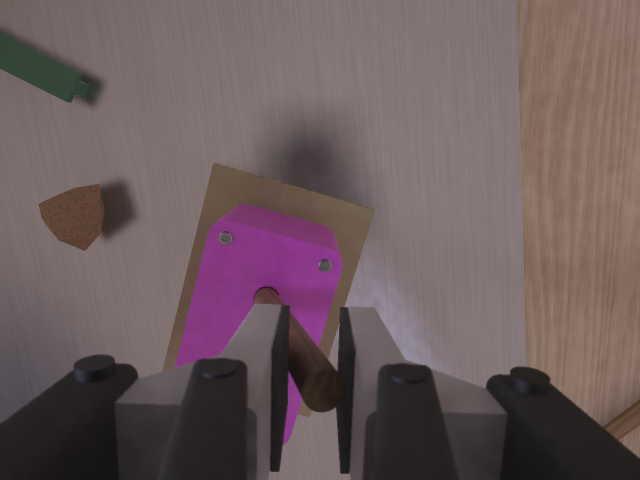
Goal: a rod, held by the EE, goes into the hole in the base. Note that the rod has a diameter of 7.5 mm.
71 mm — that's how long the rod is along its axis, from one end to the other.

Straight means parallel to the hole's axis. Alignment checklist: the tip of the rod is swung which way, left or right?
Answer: left
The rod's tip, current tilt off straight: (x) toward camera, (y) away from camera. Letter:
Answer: y
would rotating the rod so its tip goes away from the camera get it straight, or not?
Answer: no
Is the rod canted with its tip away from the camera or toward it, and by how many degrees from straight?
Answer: Tip away from the camera, 9.1°
